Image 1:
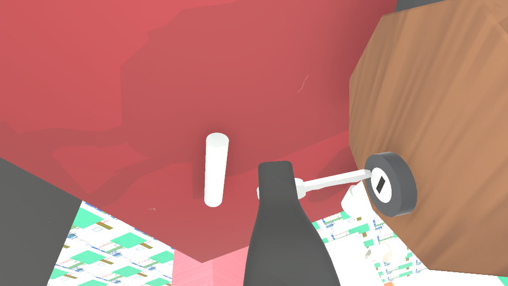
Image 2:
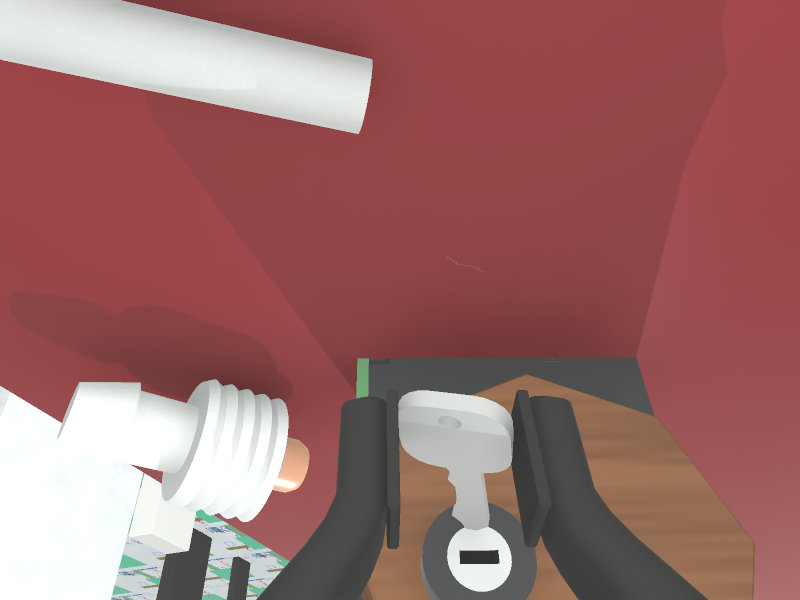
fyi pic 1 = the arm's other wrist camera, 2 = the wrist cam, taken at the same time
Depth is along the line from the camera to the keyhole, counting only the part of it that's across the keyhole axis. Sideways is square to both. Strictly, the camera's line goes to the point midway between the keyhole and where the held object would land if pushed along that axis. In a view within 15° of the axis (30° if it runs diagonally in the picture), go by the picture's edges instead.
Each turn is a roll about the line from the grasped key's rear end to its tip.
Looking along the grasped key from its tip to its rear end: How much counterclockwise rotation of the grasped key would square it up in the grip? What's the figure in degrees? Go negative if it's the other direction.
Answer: -15
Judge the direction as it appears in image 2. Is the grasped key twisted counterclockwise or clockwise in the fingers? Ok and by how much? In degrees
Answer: 15 degrees clockwise
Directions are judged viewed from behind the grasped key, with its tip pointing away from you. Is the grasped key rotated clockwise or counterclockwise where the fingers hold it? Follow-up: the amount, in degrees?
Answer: 15 degrees clockwise
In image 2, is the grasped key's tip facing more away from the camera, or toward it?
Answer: away
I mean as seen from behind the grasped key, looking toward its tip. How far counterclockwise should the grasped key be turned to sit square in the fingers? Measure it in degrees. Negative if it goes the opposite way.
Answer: 15
